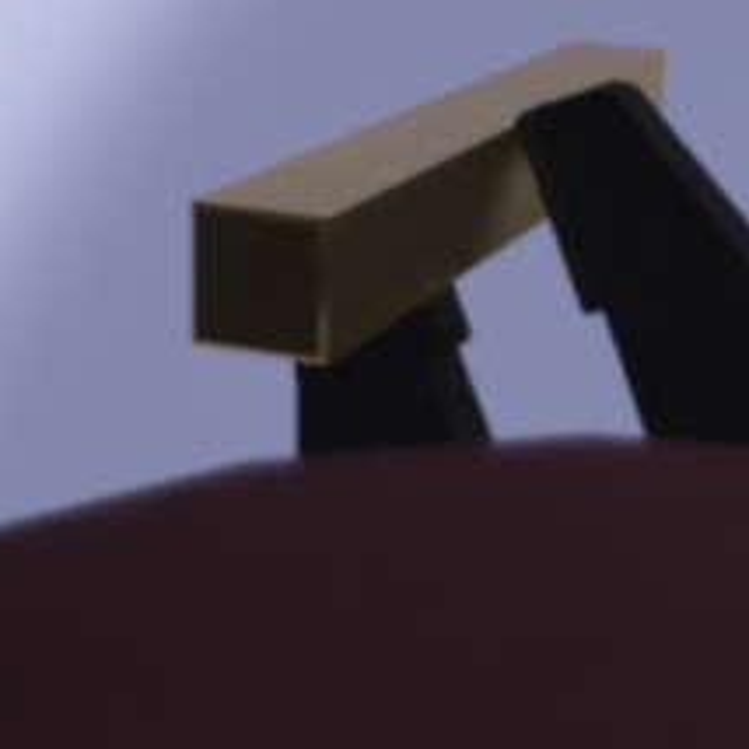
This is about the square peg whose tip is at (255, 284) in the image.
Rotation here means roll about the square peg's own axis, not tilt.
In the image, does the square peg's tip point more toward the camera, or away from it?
Toward
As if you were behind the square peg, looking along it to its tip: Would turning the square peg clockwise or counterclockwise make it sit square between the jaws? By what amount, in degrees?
23° clockwise
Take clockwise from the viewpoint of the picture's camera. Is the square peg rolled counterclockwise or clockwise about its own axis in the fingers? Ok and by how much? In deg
23° clockwise
